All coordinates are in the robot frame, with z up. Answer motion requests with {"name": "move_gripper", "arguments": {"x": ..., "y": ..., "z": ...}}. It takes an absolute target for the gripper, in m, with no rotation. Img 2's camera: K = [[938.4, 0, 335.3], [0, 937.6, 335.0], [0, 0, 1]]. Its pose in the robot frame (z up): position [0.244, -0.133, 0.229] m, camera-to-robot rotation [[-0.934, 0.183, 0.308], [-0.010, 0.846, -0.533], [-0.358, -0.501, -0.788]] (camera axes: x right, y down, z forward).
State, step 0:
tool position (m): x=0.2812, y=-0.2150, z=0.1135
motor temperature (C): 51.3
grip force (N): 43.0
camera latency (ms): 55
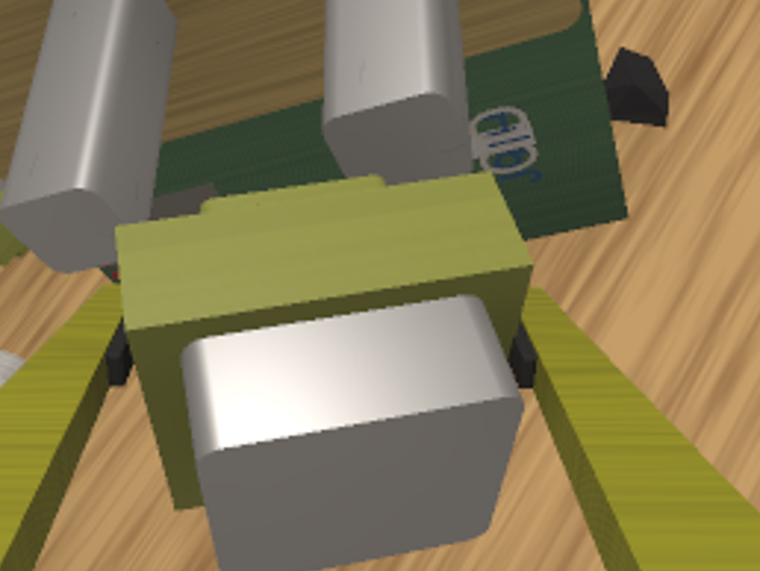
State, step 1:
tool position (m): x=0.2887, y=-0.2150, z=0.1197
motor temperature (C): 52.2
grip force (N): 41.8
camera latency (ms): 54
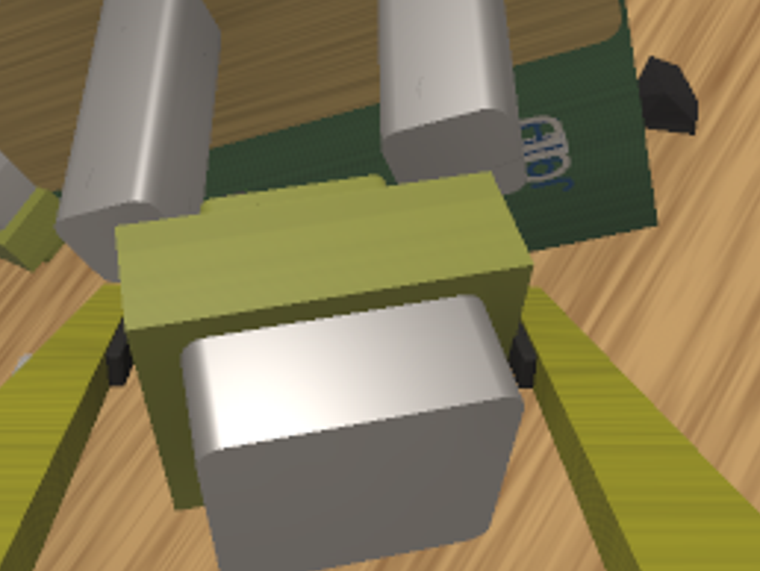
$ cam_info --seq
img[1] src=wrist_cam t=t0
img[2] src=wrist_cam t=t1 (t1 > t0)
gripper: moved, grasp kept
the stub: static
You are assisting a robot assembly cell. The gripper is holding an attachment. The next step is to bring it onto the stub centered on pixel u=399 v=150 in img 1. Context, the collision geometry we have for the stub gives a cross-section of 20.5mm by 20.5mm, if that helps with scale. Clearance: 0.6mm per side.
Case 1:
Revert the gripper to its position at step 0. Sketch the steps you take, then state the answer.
Now at x=0.2887, y=-0.2150, z=0.1197
Move by x=-0.0075, y=0.0000, z=-0.0062
x: 0.2887 - 0.0075 = 0.2812
y: -0.2150 + 0.0000 = -0.2150
z: 0.1197 - 0.0062 = 0.1135
=> {"name": "move_gripper", "arguments": {"x": 0.2812, "y": -0.2150, "z": 0.1135}}
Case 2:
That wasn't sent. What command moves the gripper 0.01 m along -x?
{"name": "move_gripper", "arguments": {"x": 0.2787, "y": -0.2150, "z": 0.1197}}
